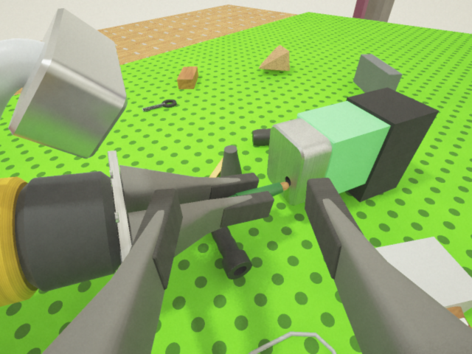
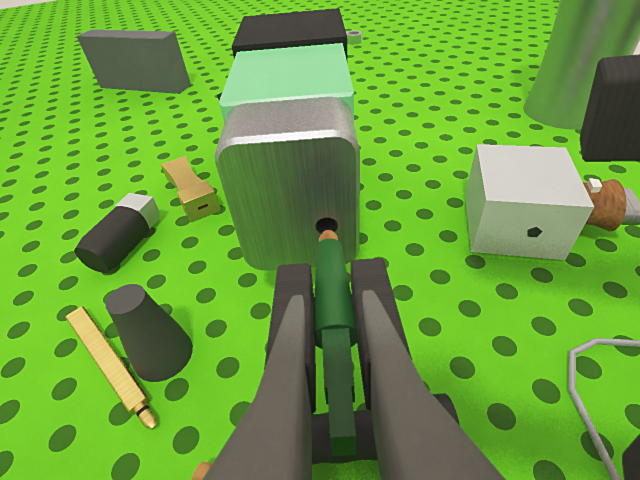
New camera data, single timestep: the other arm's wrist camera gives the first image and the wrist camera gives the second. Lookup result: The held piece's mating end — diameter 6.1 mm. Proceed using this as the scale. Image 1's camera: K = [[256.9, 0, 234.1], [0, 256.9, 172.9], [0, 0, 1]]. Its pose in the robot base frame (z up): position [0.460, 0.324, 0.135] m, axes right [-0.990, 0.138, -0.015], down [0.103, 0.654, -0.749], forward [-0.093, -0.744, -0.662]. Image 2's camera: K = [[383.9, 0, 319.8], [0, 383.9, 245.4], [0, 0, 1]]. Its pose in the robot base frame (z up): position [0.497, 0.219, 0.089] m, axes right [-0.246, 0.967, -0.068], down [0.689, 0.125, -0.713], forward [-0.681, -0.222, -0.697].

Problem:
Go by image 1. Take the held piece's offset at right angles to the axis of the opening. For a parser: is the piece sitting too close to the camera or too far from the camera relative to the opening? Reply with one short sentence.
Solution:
It is too far from the camera.

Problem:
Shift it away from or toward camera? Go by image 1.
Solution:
Toward
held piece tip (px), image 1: (287, 185)
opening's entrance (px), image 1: (287, 181)
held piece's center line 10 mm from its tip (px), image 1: (275, 189)
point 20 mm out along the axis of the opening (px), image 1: (264, 189)
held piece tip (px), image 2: (328, 234)
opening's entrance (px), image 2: (326, 226)
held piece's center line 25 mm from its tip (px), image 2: (332, 291)
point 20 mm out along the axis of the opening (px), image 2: (329, 270)
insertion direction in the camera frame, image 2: [-0.03, -0.70, 0.72]
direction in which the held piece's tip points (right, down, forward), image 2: [-0.03, -0.70, 0.72]
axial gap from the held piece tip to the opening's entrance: 0.0001 m
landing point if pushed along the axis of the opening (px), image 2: (328, 234)
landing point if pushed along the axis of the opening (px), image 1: (287, 184)
